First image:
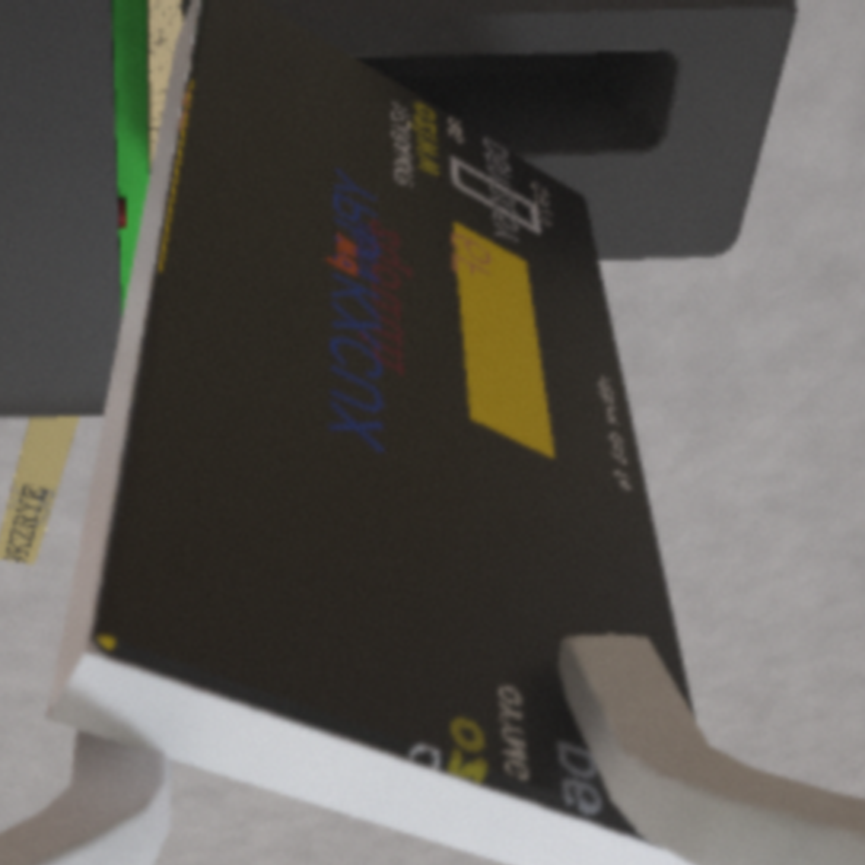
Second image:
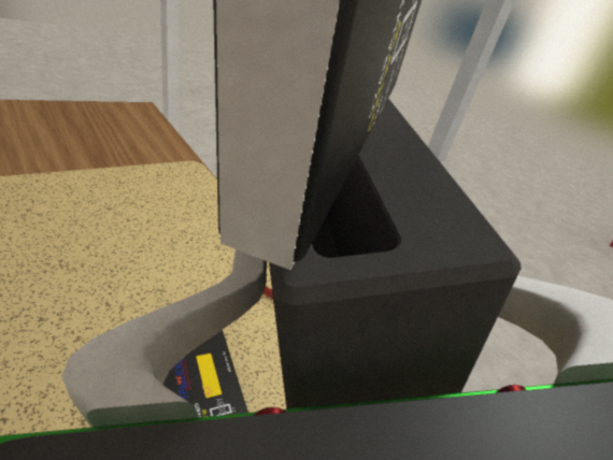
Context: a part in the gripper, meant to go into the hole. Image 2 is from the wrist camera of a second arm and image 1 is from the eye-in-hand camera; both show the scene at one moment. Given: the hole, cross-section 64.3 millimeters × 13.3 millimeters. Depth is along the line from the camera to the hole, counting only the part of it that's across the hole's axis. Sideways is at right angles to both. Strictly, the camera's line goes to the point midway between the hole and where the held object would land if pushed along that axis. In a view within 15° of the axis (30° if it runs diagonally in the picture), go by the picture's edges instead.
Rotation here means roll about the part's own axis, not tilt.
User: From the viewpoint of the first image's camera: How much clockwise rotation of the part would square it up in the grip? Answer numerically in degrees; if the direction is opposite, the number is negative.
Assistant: -28
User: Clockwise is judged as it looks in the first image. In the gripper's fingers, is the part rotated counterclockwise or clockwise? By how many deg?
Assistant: 28° clockwise
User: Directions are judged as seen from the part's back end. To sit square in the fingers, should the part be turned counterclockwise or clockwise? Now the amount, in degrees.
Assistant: 28° counterclockwise
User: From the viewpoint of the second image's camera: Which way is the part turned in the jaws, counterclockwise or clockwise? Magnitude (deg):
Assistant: 28° clockwise
